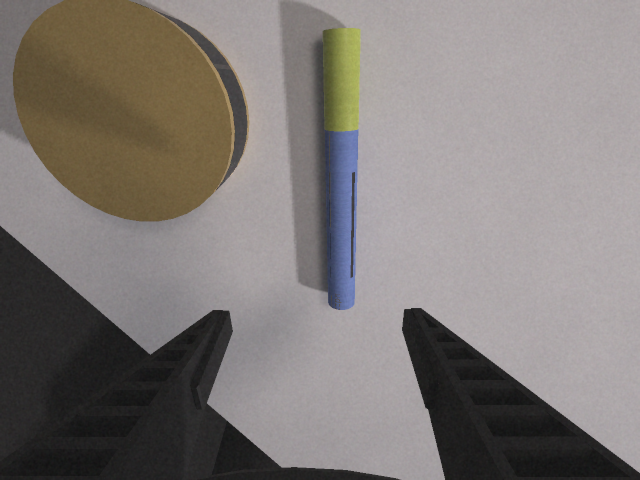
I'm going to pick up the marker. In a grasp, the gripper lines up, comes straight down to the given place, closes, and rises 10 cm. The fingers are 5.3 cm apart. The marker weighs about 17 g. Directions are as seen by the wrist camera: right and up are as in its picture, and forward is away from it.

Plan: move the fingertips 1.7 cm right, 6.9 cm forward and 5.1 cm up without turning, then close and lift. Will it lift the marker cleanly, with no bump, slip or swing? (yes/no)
yes
